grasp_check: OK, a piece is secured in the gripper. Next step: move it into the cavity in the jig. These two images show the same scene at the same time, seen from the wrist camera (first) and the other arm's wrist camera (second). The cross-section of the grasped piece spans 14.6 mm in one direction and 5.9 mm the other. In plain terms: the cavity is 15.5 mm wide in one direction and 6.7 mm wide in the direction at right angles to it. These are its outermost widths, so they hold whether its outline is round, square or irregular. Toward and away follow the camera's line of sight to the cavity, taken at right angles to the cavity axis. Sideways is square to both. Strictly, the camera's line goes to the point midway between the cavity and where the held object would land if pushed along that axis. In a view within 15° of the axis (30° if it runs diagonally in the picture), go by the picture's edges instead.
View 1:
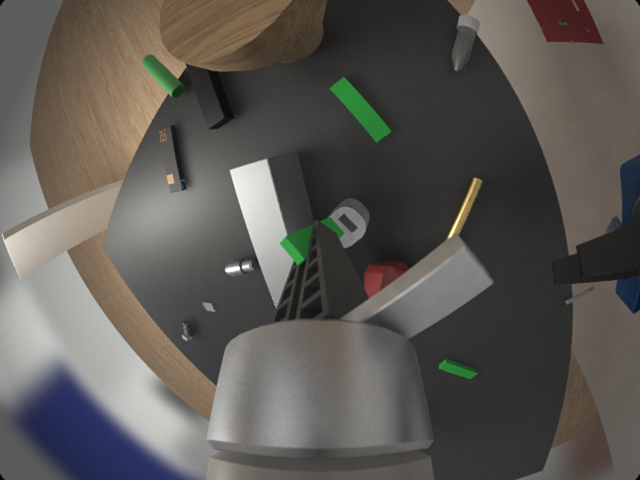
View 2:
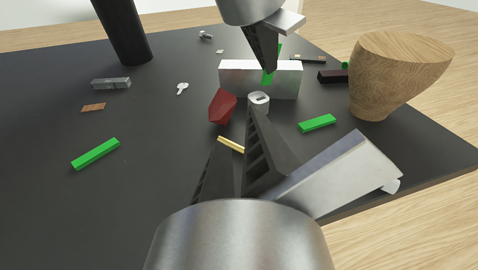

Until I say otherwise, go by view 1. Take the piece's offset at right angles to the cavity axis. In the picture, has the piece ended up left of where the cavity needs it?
Yes

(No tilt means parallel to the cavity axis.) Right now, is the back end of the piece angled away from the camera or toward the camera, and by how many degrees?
Toward the camera, 4 degrees

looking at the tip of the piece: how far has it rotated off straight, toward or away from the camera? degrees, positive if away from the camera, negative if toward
+4°

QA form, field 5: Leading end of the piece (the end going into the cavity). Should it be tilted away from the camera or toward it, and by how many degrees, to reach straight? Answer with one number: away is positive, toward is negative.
-4°

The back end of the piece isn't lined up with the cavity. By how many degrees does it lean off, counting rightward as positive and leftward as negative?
-11°

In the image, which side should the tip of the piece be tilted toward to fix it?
Left

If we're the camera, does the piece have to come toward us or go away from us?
away from us
